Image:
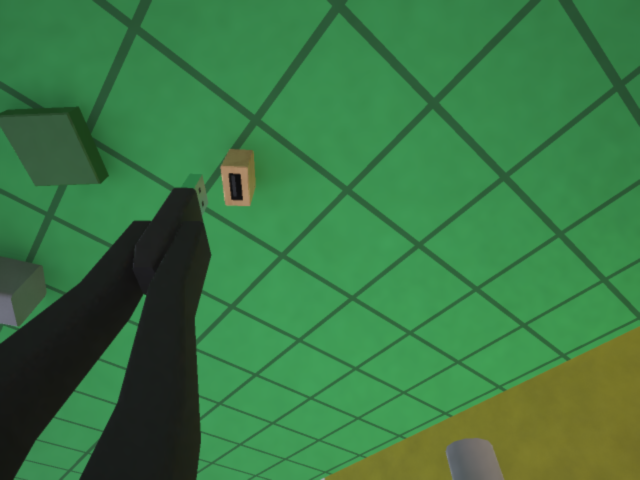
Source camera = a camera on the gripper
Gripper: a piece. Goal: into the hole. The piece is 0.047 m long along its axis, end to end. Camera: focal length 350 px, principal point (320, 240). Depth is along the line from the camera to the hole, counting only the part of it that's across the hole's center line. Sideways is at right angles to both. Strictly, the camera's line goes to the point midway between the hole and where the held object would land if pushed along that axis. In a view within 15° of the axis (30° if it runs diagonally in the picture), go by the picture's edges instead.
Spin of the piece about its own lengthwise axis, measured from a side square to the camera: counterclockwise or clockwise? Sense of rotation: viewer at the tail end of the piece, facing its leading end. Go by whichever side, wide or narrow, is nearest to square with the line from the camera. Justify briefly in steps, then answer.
Across its leading end, its midline runs from (192, 188) to (205, 188)
Square to the camera, that would run from (193, 185) to (205, 191)
So it's rolled about 34° counterclockwise
Answer: Counterclockwise
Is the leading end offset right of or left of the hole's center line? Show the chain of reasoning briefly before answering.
Leading end at (199, 188), hole at (235, 187)
Gap along the axis ≈ 17.5 mm
Pushed straight in, it lands at (210, 167)
Its miss has a component of 30.9 px left
Scale that way ≈ 2.61 px/mm
Offset = 30.9 / 2.61 = 11.8 mm
Answer: Left
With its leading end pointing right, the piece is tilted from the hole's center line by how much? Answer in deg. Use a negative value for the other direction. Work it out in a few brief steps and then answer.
Leading end at (199, 188)
30 mm back along its center line: (170, 240)
If it were straight, that would be at (171, 239)
The difference has a component of 0.5 px left
At about 3.74 px/mm, that's 0.5 / 3.74 = 0.1 mm
Its tail end leans asin(0.1 / 30) = 0° that way
Answer: 0
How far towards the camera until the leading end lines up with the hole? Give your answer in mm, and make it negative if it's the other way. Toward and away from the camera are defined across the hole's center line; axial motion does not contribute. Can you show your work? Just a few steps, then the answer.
Leading end at (199, 188), hole at (235, 187)
Gap along the axis ≈ 17.5 mm
Pushed straight in, it lands at (210, 167)
Its miss has a component of 7.3 px towards the camera
Scale that way ≈ 2.15 px/mm
Offset = 7.3 / 2.15 = 3.4 mm
Answer: -3.4
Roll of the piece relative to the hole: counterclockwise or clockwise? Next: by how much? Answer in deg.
2 degrees counterclockwise
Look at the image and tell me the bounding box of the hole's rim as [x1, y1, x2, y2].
[228, 173, 243, 200]
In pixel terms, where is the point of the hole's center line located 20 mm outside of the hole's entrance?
(226, 213)
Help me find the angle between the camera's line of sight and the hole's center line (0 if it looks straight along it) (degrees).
31
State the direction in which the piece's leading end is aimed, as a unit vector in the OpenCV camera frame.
[0.00, -0.61, 0.79]
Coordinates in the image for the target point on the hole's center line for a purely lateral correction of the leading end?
(227, 209)
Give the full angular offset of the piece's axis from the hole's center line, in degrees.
1
